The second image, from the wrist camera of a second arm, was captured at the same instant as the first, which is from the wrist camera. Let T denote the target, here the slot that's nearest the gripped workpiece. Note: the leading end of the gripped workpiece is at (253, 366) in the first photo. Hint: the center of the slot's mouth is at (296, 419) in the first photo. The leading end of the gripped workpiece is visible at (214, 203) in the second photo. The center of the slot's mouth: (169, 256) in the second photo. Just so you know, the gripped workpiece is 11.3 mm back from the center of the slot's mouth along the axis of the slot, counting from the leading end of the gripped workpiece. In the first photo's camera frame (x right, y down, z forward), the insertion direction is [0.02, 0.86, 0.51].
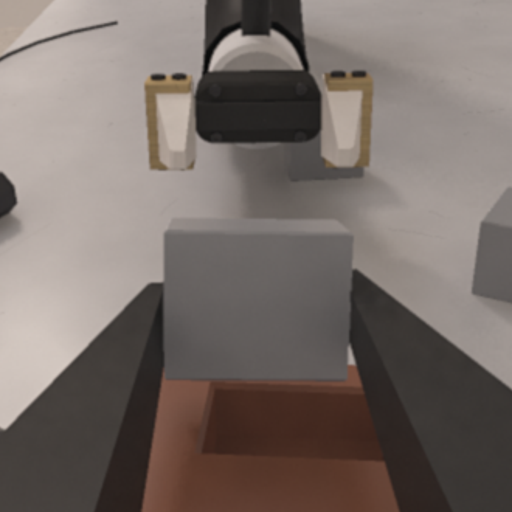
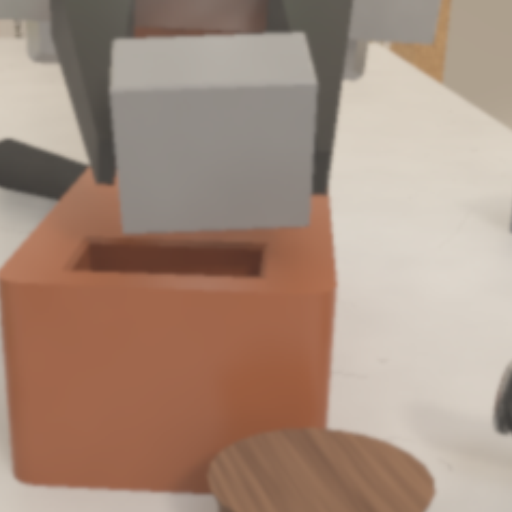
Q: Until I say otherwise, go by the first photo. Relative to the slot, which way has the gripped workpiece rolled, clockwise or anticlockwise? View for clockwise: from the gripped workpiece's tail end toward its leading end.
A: anticlockwise
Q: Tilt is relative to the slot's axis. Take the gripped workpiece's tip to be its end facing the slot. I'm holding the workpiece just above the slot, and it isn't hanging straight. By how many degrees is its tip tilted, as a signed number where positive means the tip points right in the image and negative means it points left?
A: -1.6°
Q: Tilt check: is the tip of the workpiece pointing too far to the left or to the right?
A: left
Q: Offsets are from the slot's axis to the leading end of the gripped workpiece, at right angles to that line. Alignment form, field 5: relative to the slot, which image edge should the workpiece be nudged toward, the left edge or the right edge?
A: Right edge
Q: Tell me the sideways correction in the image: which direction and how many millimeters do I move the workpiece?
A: Right, 8.8 mm
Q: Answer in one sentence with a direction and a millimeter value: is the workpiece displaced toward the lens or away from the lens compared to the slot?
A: It is displaced 2.5 mm away from the lens.
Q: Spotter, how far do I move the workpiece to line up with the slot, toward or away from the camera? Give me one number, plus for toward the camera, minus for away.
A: +2.5 mm
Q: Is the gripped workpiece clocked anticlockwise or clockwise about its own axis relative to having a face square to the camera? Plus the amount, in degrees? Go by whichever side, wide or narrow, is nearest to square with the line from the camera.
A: 2.6° anticlockwise
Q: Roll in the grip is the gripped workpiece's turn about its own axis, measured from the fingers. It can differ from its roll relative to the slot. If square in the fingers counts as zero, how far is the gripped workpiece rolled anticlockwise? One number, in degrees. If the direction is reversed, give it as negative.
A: 1.5
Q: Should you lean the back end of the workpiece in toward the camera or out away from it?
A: toward
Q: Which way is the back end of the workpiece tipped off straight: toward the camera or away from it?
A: The back end is tipped away from the camera.
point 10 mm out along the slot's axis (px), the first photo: (297, 379)
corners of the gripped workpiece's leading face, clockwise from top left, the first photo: (172, 353), (331, 354), (343, 381), (167, 380)
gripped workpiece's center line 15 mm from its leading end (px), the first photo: (255, 294)
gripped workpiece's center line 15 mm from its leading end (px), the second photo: (212, 132)
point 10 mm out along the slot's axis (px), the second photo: (169, 206)
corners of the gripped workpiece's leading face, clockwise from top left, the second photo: (127, 181), (296, 175), (306, 227), (126, 234)
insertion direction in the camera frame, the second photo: [-0.01, 0.89, 0.45]
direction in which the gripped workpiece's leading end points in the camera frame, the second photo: [0.02, 0.72, 0.70]
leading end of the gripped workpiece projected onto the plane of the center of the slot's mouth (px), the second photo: (213, 260)
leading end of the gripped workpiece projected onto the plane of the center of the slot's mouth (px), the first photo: (254, 411)
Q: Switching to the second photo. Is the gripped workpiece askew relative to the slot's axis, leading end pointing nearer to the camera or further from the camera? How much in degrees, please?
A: 17.7° further
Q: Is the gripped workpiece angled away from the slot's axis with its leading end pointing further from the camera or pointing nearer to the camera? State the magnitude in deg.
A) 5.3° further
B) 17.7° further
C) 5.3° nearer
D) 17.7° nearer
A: B
